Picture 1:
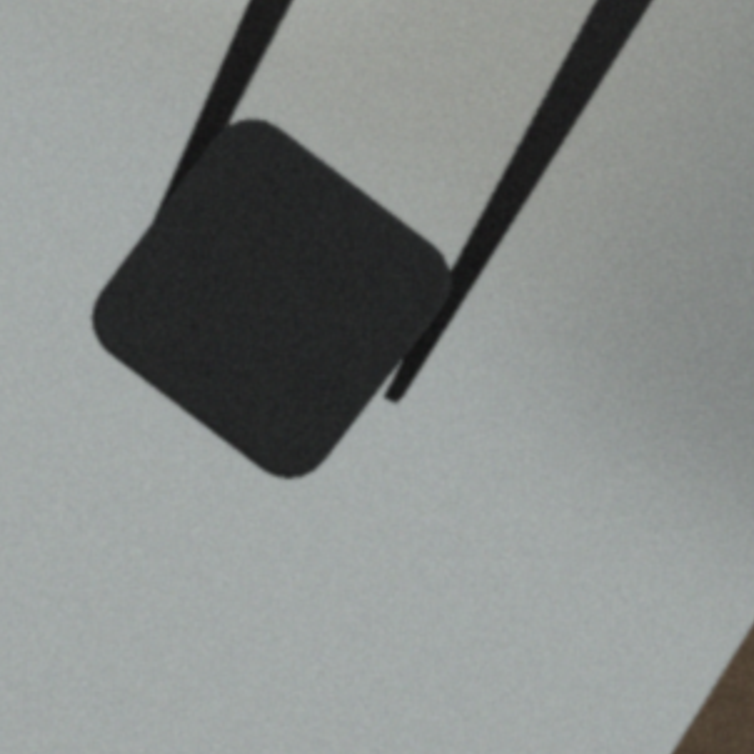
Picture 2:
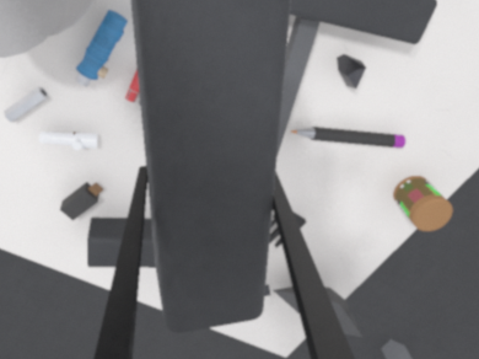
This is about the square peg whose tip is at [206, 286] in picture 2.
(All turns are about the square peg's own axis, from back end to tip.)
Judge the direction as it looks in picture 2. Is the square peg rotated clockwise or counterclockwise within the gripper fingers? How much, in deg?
9° counterclockwise

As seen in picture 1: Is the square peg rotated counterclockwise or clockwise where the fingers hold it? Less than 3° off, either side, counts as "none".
clockwise

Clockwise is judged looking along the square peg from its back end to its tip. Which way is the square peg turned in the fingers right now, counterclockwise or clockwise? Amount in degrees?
9° counterclockwise

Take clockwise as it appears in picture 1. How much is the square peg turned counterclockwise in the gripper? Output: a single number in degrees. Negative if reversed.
-9
